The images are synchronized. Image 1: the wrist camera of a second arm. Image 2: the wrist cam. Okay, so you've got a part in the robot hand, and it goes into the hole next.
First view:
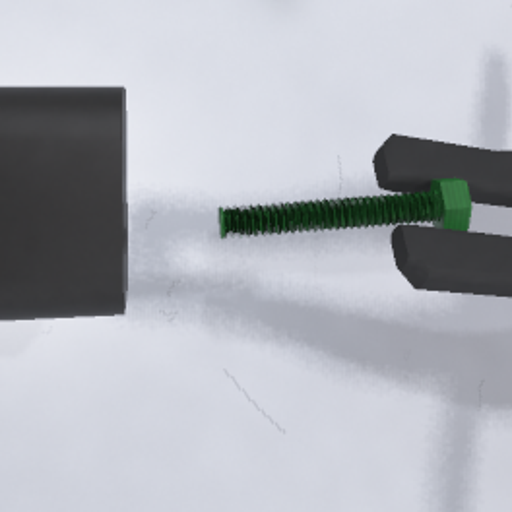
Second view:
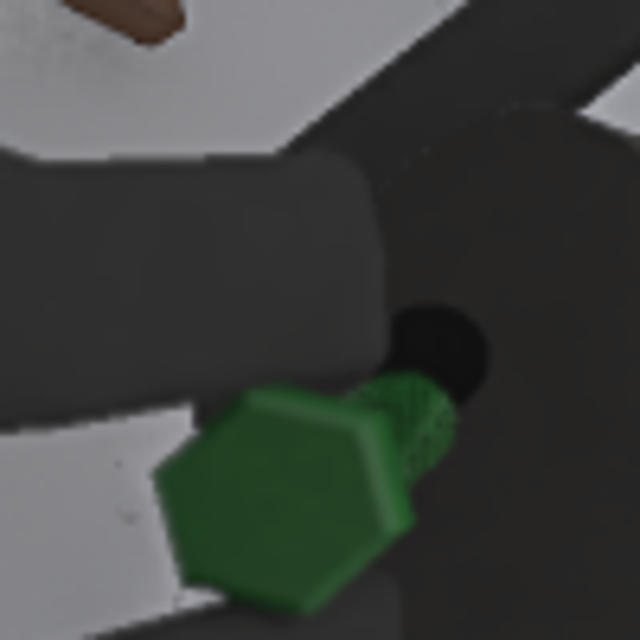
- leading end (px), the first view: (219, 223)
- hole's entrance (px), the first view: (125, 244)
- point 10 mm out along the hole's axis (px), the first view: (216, 241)
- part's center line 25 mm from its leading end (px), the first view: (427, 207)
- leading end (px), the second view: (401, 423)
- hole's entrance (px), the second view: (429, 359)
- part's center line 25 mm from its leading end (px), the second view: (299, 488)
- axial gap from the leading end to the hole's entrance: 10 mm
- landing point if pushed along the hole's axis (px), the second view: (442, 411)
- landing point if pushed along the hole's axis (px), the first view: (126, 225)

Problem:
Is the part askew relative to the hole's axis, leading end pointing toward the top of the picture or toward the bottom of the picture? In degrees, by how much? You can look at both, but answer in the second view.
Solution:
up, 2°

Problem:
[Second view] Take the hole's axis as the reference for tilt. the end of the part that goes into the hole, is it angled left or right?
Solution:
left

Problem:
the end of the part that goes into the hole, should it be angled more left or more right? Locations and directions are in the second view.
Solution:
right

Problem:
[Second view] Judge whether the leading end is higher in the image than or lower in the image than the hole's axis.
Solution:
lower

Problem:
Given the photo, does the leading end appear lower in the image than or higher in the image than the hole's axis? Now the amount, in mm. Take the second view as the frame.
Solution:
lower, 2 mm

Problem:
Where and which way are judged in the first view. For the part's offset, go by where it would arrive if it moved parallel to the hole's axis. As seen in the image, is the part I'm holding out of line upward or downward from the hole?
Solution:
upward

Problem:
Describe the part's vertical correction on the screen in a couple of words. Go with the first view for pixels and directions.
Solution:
Move it down
